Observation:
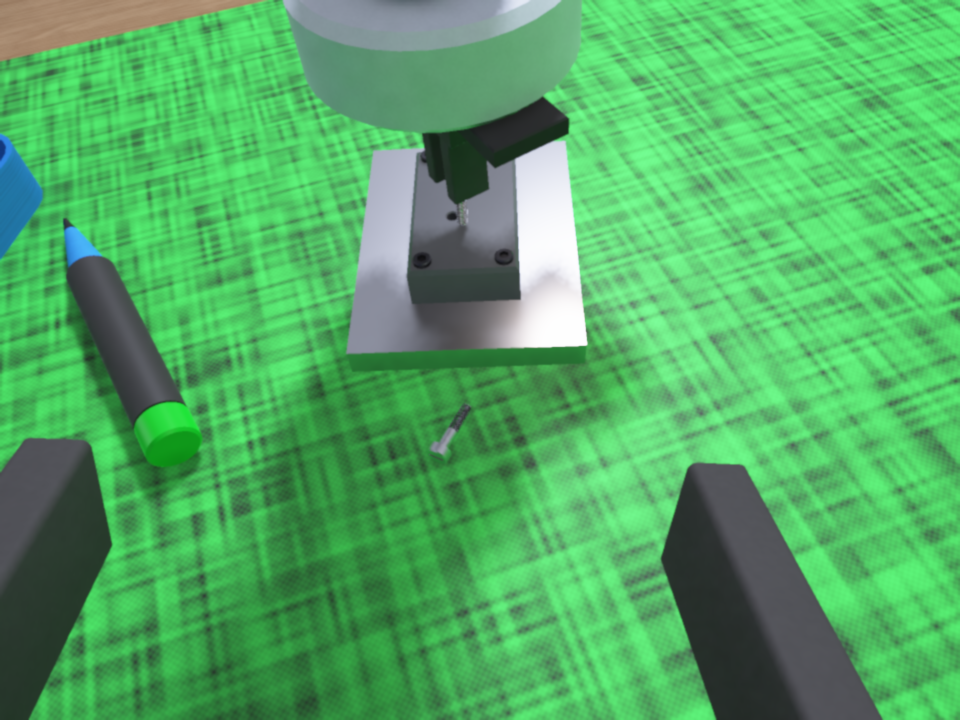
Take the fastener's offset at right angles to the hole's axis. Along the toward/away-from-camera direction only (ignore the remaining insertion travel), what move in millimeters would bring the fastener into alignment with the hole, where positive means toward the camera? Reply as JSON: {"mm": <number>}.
{"mm": -6.1}
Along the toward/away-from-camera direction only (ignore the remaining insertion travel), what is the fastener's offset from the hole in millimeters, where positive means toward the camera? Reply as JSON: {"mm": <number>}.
{"mm": 6.1}
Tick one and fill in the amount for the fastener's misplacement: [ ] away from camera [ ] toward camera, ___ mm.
Toward camera, 6.1 mm
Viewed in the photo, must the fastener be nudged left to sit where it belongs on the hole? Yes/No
Yes
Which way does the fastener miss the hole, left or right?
right
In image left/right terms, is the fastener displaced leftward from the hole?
No
